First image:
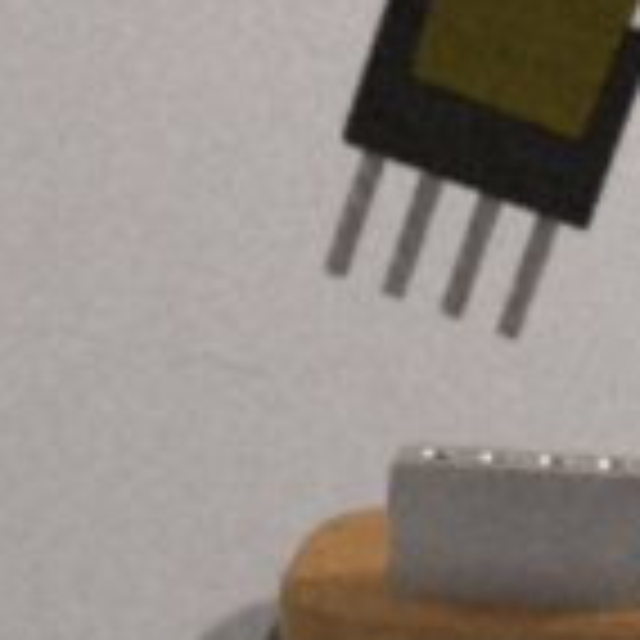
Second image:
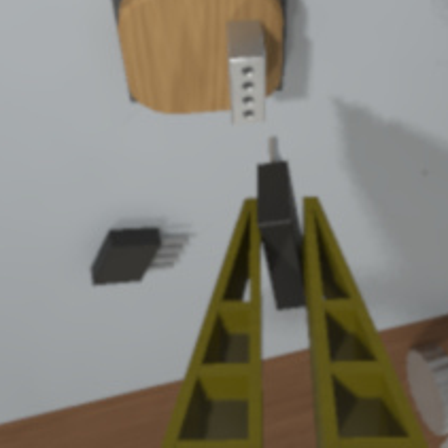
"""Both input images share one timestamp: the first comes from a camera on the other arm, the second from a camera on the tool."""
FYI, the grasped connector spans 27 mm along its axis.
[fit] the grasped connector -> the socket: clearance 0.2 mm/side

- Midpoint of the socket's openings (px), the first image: (527, 460)
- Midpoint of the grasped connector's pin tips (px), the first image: (420, 305)
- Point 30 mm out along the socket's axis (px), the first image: (540, 103)
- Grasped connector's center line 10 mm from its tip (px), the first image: (461, 190)
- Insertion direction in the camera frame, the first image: [-0.04, 0.92, 0.39]
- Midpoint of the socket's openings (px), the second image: (248, 93)
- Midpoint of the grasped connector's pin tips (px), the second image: (279, 167)
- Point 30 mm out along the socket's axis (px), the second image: (261, 218)
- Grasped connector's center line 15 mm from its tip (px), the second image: (281, 218)
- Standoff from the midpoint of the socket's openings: 13.8 mm
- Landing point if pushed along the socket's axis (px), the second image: (271, 115)
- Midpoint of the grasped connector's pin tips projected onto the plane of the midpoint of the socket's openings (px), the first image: (417, 468)

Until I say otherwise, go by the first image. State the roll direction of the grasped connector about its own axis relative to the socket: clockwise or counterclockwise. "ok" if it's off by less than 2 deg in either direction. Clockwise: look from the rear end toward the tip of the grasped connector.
Counterclockwise

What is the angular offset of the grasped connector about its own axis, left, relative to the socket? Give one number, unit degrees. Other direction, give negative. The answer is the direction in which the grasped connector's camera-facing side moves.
-8.8

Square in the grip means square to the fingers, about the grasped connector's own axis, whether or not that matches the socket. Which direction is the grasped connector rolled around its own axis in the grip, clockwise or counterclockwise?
Counterclockwise

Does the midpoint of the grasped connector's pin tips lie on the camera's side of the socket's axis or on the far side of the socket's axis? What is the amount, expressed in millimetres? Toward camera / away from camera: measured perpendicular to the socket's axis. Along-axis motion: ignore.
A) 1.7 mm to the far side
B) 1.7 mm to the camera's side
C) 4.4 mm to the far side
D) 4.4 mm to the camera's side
D

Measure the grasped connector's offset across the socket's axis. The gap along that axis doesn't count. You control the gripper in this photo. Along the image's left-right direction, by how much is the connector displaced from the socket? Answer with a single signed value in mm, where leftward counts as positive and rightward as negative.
+9.4 mm

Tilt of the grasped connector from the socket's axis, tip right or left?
Left

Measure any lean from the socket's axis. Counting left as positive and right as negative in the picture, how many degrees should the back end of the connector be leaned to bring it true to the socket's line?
17.9°
